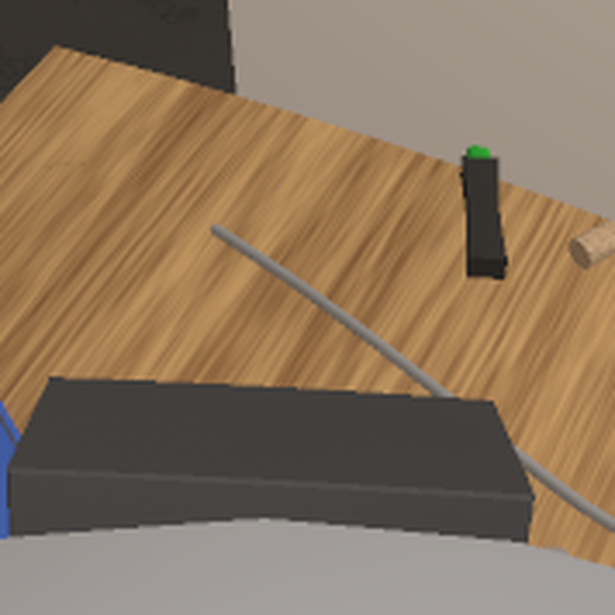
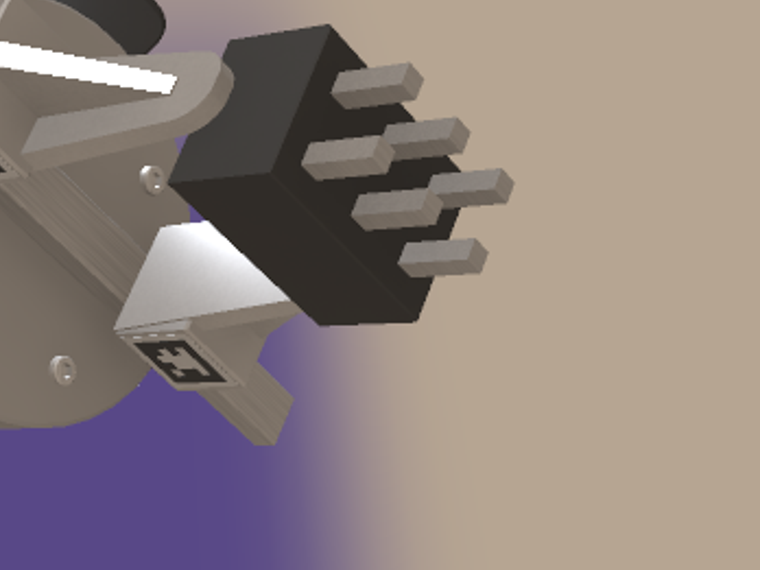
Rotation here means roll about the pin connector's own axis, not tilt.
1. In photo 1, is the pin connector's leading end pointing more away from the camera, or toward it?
away
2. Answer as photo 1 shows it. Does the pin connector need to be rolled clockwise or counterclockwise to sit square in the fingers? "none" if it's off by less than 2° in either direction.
counterclockwise
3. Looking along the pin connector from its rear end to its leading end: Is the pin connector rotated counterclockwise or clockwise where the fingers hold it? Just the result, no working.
clockwise
